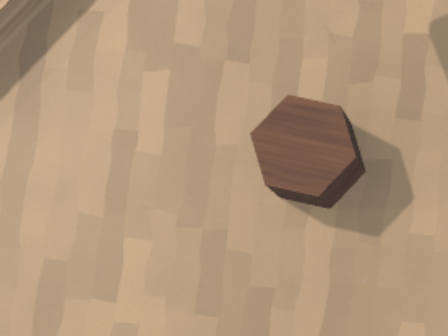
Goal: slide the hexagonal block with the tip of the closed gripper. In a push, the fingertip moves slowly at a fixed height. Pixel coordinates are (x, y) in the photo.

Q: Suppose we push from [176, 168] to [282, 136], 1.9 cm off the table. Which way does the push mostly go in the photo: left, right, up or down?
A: right

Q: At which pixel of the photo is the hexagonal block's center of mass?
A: [309, 153]

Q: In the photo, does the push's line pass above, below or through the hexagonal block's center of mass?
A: Above it

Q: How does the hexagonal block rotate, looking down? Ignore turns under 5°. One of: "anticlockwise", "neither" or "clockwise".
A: clockwise
